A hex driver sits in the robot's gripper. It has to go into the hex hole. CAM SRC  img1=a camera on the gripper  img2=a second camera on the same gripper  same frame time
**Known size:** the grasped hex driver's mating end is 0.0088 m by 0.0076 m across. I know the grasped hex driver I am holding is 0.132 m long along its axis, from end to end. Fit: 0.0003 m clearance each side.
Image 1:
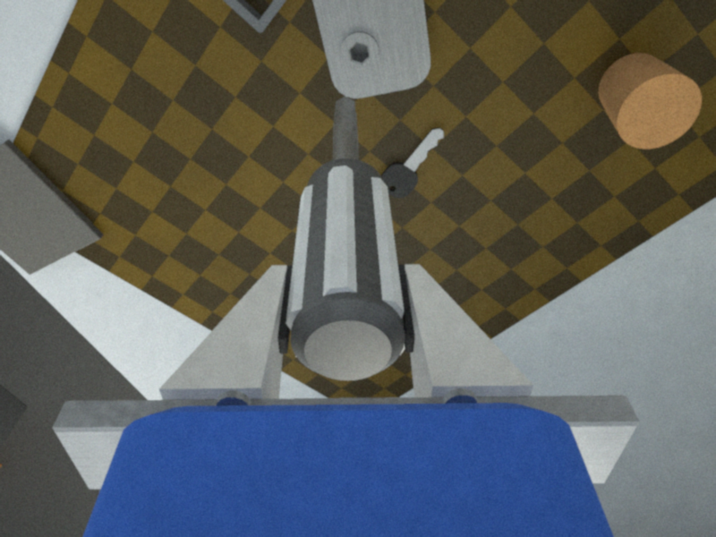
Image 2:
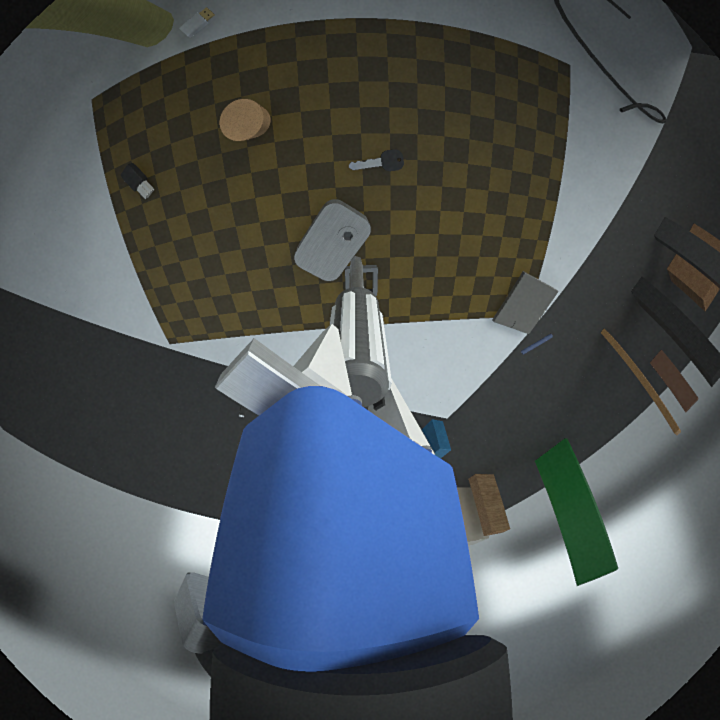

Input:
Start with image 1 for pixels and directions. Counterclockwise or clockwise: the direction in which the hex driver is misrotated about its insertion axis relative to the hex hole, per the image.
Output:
clockwise

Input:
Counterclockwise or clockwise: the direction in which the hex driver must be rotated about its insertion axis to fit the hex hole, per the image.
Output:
counterclockwise

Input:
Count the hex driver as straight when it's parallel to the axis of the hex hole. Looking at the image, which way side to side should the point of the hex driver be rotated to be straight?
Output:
Right

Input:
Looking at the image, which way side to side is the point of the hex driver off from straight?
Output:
Left

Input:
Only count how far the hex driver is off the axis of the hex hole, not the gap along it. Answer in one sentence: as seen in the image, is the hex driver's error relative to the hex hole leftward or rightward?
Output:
Its error is leftward.

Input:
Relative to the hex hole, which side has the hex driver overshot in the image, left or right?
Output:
Left

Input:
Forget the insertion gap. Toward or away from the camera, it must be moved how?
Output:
Toward the camera
